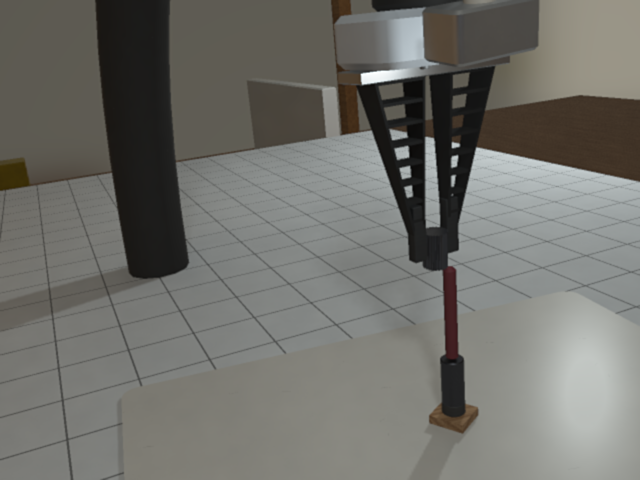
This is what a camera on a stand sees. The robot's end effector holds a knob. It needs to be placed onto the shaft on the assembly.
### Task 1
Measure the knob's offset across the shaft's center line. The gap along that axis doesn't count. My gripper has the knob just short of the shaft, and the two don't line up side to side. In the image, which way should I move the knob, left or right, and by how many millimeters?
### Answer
Right, 8 mm

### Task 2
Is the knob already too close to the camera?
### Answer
Yes

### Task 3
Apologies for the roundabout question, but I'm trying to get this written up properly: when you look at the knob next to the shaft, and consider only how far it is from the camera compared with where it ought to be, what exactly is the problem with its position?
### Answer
It's too close to the camera
